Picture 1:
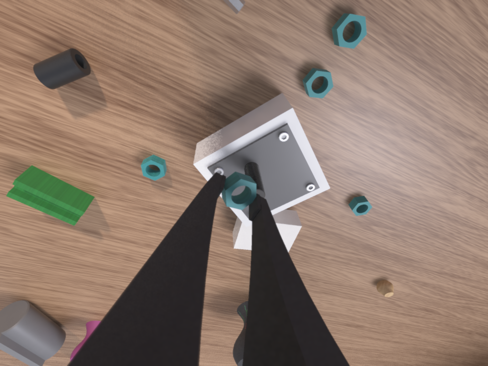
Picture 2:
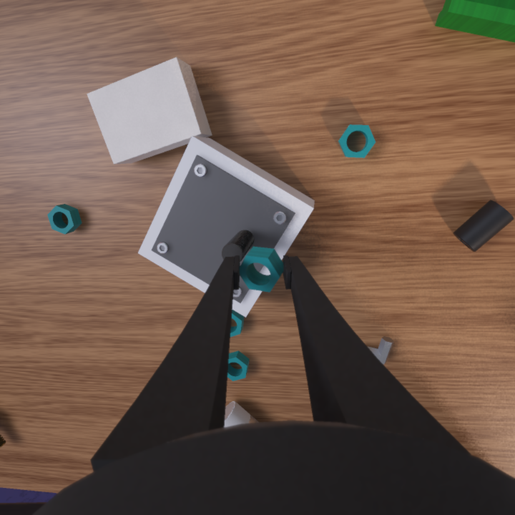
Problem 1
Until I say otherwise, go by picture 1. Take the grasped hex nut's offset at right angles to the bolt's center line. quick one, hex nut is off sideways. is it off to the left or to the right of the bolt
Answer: to the left
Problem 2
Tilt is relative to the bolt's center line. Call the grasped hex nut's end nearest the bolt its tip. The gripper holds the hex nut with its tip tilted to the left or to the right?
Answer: The tip is tilted to the left.
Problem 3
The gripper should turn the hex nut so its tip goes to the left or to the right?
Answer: So the tip goes to the right.
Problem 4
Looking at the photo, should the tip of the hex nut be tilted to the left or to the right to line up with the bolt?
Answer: To the right.
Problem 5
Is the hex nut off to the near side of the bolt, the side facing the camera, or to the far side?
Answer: near
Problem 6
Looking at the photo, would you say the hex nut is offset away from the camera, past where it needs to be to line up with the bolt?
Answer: No
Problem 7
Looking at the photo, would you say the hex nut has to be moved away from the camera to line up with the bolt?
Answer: Yes
